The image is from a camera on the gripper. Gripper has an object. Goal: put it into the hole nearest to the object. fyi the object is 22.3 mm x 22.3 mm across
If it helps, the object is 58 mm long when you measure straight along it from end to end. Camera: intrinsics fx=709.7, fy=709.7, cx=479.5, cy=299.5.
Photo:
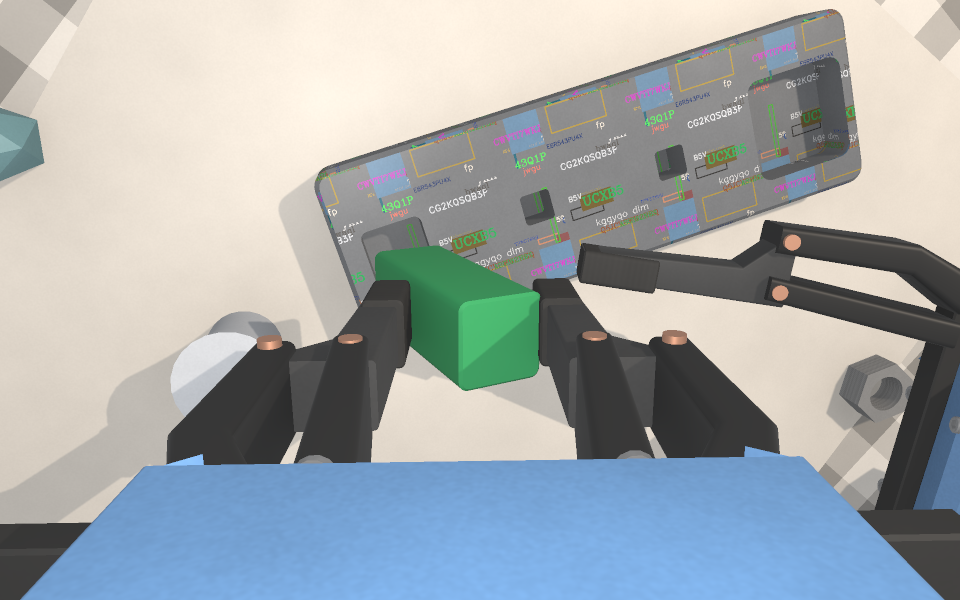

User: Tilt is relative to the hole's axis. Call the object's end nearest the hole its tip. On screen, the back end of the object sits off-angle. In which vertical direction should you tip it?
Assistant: Up

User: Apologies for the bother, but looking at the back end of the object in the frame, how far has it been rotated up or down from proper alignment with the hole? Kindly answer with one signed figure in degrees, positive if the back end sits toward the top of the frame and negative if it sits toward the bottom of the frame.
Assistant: -2°

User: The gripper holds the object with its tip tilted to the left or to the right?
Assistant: The tip is tilted to the left.

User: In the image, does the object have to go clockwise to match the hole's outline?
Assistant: No.
